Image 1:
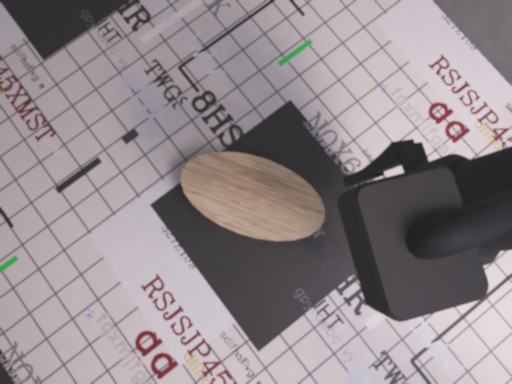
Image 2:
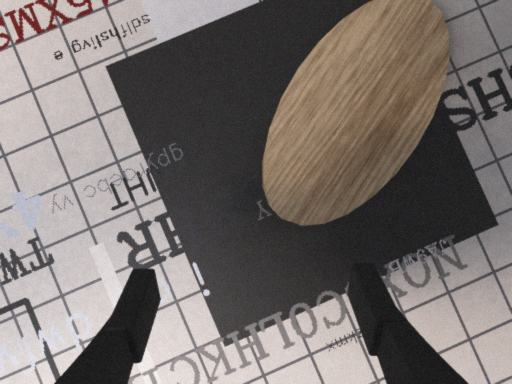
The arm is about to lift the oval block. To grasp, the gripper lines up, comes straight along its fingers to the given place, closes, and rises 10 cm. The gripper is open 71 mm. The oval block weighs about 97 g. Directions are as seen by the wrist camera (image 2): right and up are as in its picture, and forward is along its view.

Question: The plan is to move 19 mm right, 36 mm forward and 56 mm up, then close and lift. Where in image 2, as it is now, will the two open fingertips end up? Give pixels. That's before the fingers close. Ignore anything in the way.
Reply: (221, 147) and (367, 144)

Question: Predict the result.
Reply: The fingers miss it, and close on air.

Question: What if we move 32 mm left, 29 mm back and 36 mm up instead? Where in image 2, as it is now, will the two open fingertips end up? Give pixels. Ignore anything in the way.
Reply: (13, 186) and (265, 180)

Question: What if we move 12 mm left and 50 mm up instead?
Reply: (125, 150) and (316, 145)

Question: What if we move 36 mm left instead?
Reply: (61, 284) and (253, 279)

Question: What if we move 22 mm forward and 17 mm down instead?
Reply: (173, 309) and (334, 304)
